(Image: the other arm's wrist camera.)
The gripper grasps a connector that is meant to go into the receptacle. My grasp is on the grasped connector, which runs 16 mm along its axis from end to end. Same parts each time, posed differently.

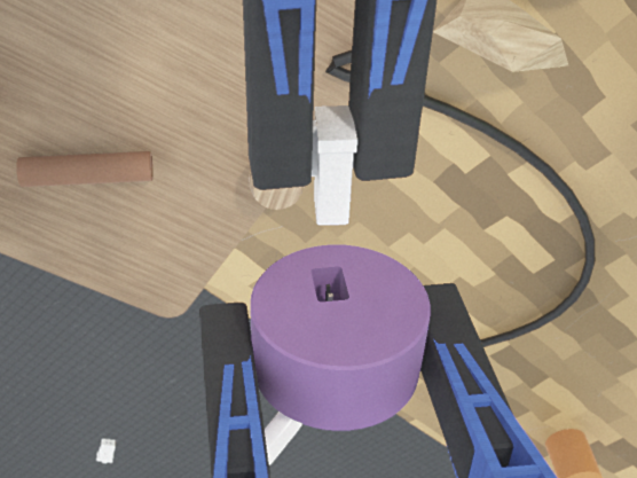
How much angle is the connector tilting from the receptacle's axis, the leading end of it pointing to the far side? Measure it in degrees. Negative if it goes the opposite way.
0.0
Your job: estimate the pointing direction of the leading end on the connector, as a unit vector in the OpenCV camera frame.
[0.06, 0.70, 0.71]
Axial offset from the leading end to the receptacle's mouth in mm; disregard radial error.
13.6 mm

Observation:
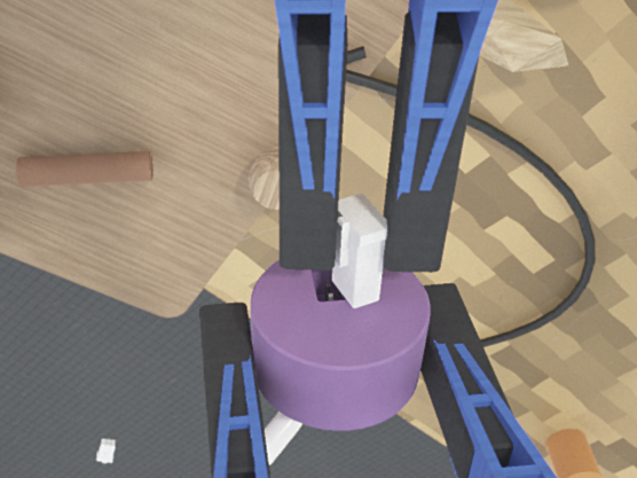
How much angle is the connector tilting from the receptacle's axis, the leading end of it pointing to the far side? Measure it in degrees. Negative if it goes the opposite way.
0.0
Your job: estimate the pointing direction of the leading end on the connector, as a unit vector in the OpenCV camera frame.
[0.06, 0.70, 0.71]
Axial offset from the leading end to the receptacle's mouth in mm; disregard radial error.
0.2 mm

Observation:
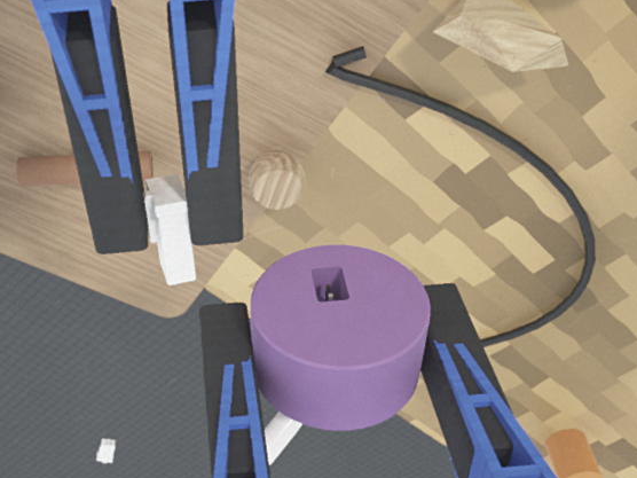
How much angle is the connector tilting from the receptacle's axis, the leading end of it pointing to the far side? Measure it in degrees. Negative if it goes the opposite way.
-7.0
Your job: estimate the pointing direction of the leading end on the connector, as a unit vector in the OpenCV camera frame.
[0.08, 0.78, 0.62]
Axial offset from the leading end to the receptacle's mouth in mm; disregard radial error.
0.6 mm

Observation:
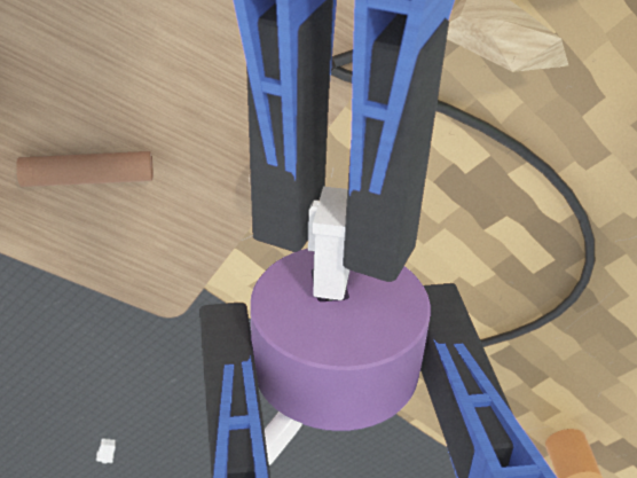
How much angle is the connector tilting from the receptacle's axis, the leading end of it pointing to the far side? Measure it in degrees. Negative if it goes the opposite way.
0.0
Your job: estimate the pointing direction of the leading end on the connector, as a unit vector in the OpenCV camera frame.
[0.06, 0.70, 0.71]
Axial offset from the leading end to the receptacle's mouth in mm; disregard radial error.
1.5 mm

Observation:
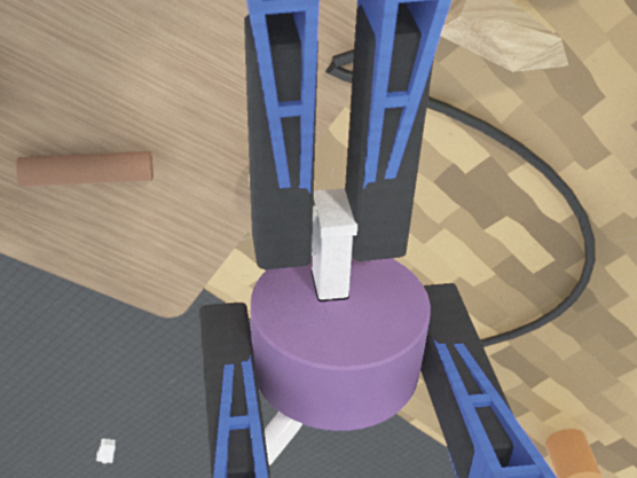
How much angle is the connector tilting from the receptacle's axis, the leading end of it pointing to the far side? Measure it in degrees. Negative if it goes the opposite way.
0.0
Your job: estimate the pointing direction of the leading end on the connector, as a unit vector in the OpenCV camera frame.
[0.06, 0.70, 0.71]
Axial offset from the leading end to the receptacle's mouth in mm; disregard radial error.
0.2 mm

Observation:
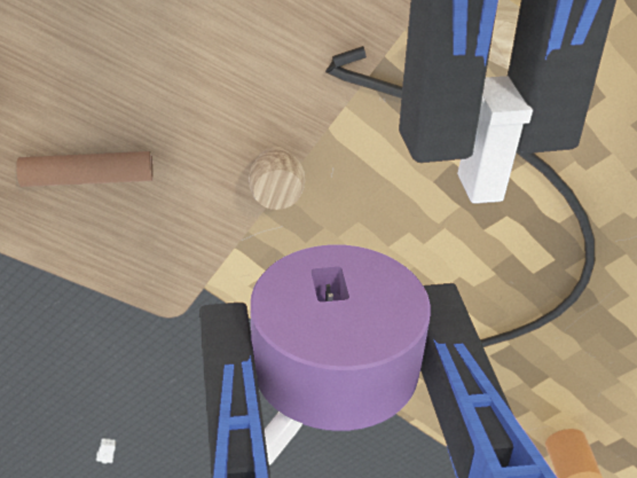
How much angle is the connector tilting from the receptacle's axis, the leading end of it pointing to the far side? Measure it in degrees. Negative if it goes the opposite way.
-0.3
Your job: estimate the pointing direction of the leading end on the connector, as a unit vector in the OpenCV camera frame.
[0.04, 0.71, 0.71]
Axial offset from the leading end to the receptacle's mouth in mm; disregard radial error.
18.1 mm

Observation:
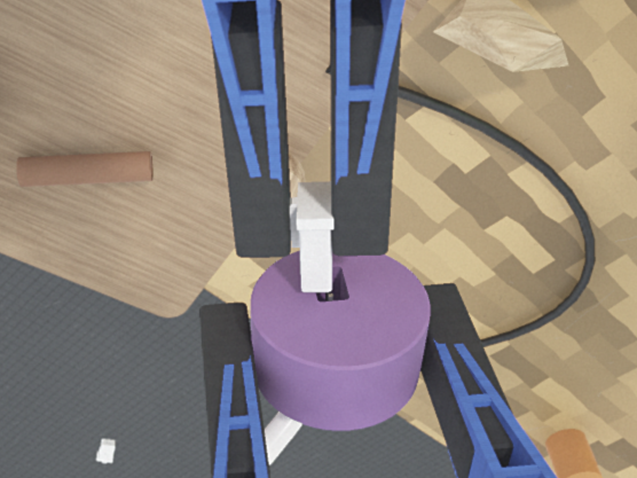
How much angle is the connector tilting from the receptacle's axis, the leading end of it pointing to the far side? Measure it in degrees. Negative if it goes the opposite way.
+0.5
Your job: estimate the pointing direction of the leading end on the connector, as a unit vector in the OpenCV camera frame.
[0.10, 0.70, 0.71]
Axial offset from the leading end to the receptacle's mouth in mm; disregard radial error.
1.8 mm

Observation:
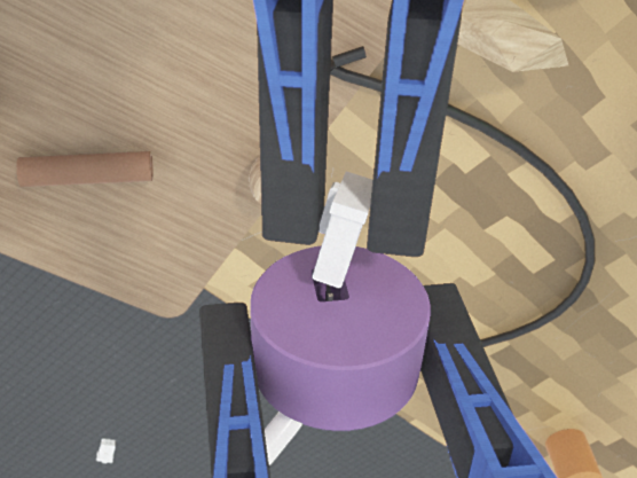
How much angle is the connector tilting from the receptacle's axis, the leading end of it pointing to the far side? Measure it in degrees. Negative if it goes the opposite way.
-2.7
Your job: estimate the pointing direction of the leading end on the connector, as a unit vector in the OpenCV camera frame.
[-0.15, 0.71, 0.69]
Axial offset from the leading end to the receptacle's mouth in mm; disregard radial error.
3.3 mm
